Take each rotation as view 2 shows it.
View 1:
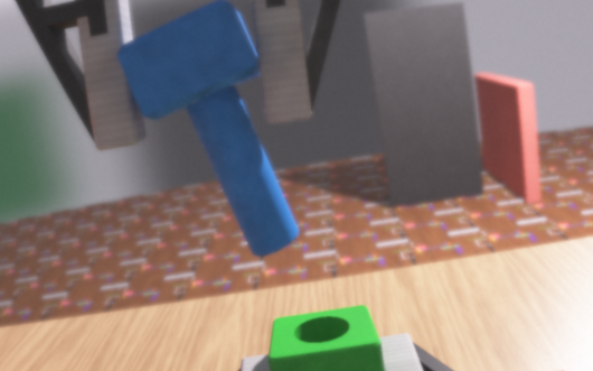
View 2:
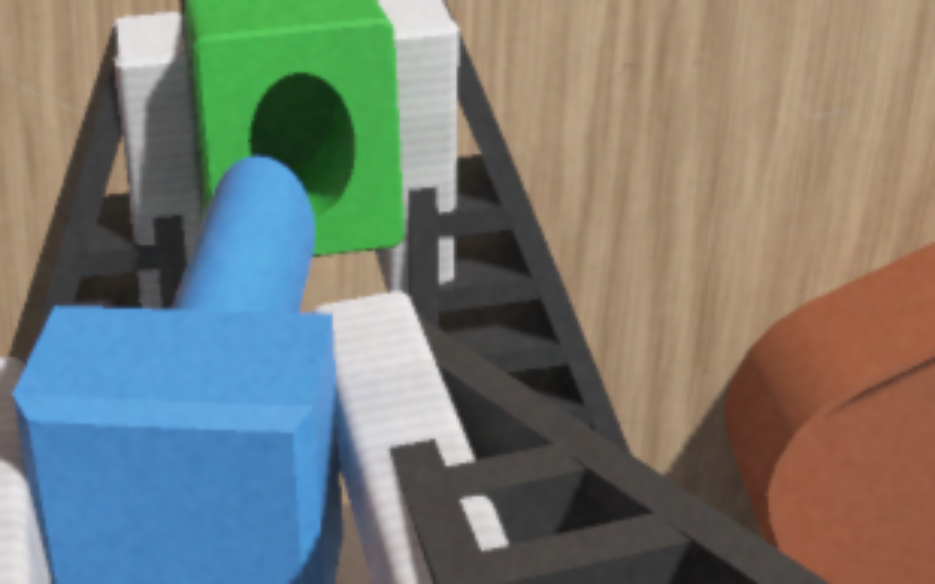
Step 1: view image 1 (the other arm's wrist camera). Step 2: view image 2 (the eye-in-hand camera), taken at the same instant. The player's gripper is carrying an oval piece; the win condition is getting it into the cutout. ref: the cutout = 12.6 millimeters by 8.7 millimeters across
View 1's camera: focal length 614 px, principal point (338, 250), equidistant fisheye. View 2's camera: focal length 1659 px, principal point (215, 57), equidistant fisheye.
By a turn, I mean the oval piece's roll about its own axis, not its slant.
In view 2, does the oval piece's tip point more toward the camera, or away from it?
away
